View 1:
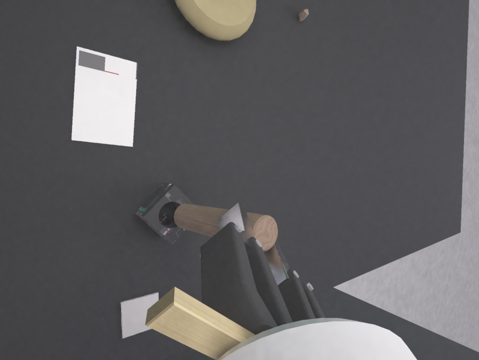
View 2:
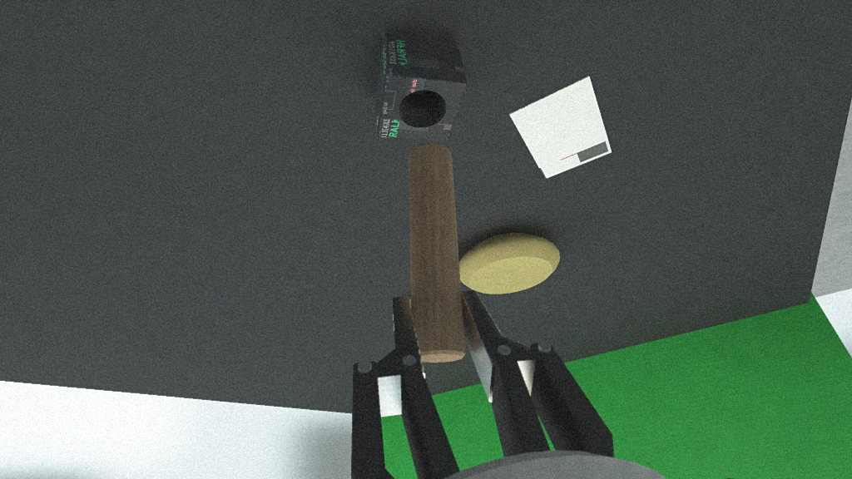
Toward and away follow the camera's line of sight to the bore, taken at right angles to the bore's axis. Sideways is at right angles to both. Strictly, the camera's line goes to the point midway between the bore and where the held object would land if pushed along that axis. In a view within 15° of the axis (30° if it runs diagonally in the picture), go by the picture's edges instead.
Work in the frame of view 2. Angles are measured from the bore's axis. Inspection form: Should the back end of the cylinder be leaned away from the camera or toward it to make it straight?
The back end should be leaned 5° toward the camera.
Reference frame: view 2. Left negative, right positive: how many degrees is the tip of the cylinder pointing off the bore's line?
4°
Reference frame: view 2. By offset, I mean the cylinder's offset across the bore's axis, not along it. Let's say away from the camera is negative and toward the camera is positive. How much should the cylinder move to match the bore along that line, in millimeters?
+3.9 mm
